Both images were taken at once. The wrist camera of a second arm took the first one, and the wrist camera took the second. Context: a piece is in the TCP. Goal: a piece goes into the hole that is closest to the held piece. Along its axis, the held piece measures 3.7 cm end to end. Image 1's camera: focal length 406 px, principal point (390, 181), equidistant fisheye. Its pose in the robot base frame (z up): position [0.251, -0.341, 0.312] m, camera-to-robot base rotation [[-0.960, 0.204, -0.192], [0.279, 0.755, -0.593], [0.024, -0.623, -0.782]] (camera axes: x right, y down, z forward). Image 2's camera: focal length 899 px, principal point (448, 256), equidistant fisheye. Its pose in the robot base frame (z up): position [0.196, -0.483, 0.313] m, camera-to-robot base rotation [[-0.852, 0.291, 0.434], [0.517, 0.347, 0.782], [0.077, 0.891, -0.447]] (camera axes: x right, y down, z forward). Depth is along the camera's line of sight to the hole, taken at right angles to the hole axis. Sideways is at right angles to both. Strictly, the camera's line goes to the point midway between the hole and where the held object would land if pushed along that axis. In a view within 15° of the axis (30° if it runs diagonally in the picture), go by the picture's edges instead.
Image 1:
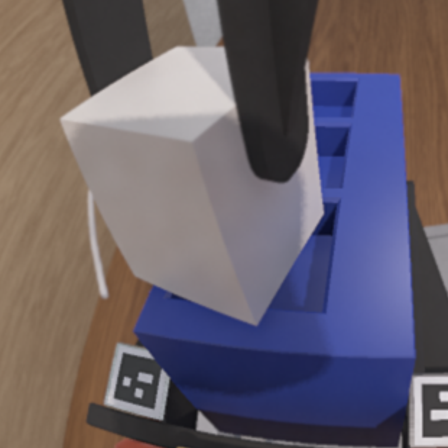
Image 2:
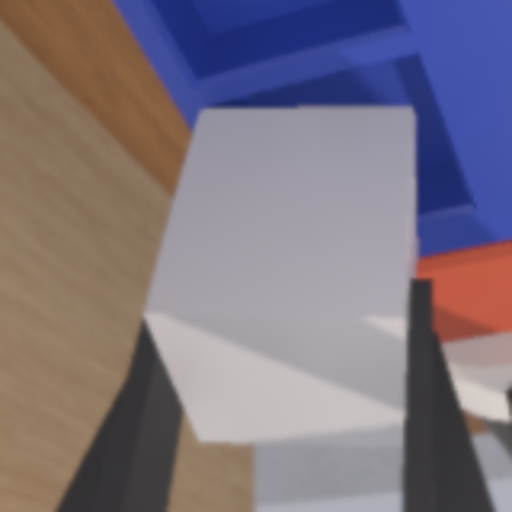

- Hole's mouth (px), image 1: (258, 244)
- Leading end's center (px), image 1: (229, 245)
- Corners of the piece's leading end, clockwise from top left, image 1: (212, 188), (323, 213), (256, 325), (135, 276)
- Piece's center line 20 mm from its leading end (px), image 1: (204, 167)
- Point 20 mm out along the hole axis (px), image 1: (239, 167)
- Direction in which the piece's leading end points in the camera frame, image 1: [-0.01, 0.80, 0.60]
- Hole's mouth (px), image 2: (346, 160)
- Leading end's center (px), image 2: (315, 184)
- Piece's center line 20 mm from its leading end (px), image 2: (301, 284)
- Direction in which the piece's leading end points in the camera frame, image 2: [0.00, -0.76, 0.65]
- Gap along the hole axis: 1 mm
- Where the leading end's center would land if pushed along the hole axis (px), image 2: (316, 178)
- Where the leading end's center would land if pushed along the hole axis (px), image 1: (230, 249)
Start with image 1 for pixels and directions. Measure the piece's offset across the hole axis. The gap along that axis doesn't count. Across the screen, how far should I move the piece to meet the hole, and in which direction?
6 mm to the right
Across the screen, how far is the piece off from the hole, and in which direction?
6 mm to the left
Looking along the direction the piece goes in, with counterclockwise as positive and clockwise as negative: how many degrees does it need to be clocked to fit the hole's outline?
16°
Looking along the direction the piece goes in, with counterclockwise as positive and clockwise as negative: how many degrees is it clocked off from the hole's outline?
-16°
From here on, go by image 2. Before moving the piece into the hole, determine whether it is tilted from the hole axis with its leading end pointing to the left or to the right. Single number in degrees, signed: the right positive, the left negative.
+1
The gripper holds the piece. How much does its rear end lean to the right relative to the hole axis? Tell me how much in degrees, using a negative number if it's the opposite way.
-1
